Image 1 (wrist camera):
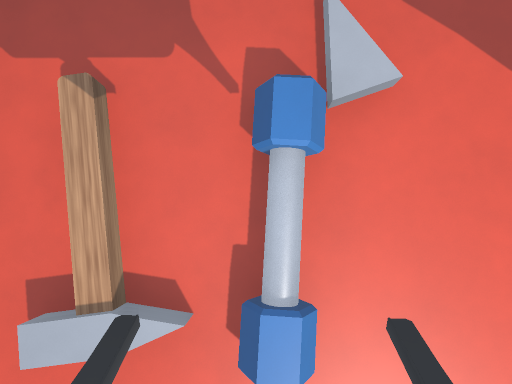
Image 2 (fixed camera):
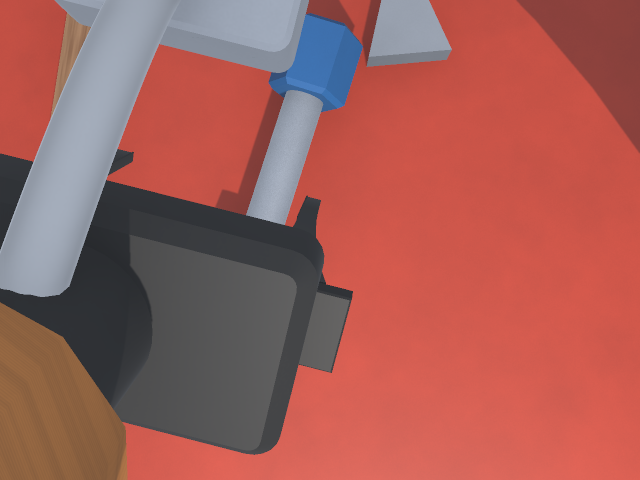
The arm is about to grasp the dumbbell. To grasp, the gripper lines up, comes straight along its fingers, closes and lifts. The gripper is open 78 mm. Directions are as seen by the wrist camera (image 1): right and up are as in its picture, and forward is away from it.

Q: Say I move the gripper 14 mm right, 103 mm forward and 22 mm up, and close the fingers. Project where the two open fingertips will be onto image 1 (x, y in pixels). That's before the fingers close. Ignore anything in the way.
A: [219, 222] and [342, 222]

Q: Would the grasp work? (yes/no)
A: no

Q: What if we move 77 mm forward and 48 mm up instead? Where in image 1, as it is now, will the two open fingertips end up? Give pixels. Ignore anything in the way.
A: [189, 179] and [330, 179]

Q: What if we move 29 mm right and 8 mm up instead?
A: [229, 295] and [477, 297]
